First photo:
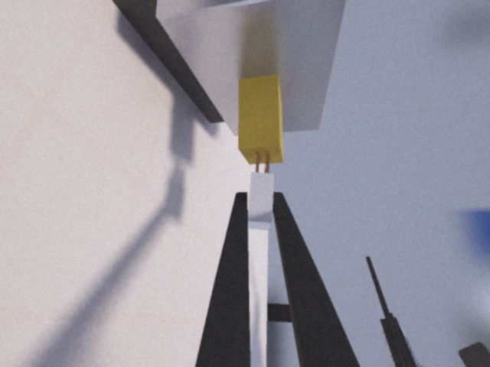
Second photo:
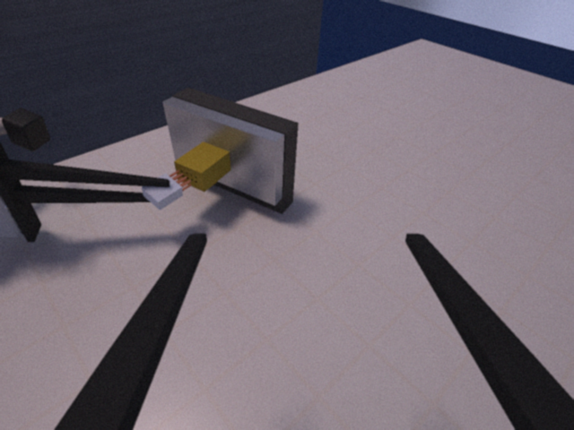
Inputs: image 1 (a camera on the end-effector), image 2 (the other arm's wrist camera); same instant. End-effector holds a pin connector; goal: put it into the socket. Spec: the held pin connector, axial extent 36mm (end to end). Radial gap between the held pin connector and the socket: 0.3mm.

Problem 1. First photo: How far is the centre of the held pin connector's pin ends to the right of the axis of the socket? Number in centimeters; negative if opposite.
-0.03
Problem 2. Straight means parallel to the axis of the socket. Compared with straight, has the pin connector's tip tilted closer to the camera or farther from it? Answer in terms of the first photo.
Farther from the camera.
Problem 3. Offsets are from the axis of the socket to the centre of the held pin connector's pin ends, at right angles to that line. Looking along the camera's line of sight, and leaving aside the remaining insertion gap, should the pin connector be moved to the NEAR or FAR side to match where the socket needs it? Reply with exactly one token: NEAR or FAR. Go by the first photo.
FAR
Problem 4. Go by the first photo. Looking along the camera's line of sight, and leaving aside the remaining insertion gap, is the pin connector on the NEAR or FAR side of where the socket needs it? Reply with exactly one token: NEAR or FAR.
NEAR
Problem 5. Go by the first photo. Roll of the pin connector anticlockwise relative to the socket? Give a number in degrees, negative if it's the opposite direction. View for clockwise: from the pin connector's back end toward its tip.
-11
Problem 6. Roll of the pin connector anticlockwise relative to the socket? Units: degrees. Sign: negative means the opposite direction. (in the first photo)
-11
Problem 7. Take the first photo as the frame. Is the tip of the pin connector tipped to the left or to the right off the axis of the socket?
right
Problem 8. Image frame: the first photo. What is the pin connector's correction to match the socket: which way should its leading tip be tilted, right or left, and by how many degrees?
Left, 4 degrees
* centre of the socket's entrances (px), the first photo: (262, 156)
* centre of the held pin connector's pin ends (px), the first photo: (262, 160)
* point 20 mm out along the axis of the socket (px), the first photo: (263, 192)
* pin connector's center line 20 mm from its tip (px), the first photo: (260, 195)
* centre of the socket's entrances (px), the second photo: (189, 177)
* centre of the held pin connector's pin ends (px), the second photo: (184, 177)
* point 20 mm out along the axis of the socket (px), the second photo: (173, 189)
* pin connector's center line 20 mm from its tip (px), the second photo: (166, 189)
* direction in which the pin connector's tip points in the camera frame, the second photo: [0.64, -0.55, 0.54]
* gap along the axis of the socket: 0.29 cm
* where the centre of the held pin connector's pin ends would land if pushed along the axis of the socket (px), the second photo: (187, 176)
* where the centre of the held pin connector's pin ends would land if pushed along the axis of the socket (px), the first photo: (262, 155)
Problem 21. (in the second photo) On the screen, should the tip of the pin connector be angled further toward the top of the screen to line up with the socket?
Yes
